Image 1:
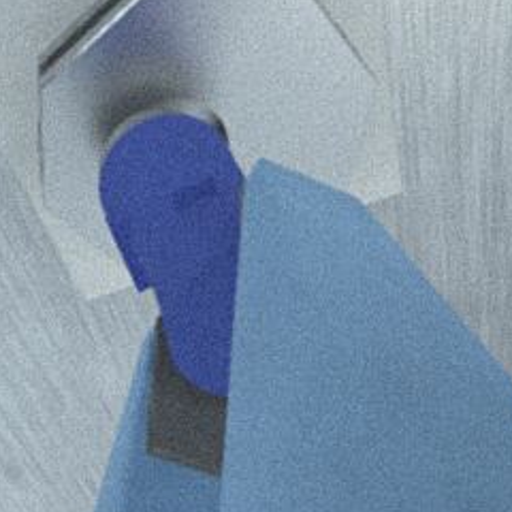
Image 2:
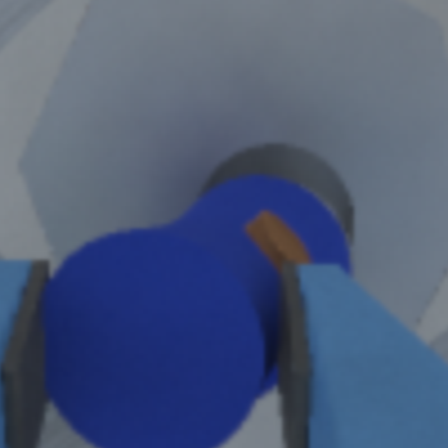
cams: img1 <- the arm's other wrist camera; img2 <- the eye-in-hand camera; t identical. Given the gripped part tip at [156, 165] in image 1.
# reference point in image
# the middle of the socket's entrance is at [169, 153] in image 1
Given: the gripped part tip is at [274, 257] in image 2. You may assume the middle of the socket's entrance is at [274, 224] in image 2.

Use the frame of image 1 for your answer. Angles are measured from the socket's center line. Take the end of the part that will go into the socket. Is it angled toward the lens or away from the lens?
Away from the lens
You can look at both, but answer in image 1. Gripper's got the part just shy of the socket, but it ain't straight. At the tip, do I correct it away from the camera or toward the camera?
Toward
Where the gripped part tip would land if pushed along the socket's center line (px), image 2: [274, 249]
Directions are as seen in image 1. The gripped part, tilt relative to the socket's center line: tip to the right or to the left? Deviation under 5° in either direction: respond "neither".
Left
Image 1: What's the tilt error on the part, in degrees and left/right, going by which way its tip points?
9° left
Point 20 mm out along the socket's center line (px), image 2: [273, 247]
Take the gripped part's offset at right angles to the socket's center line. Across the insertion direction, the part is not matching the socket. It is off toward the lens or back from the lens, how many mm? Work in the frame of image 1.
Toward the lens, 2.4 mm.
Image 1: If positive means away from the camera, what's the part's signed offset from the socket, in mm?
-2.4 mm
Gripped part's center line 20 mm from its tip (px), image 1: [181, 204]
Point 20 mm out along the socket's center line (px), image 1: [185, 208]
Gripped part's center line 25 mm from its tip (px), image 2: [233, 287]
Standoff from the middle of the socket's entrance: 6.4 mm
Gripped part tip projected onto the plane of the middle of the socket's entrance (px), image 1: [151, 148]
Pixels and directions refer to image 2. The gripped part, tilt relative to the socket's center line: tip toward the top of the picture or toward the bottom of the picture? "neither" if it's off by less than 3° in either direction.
neither
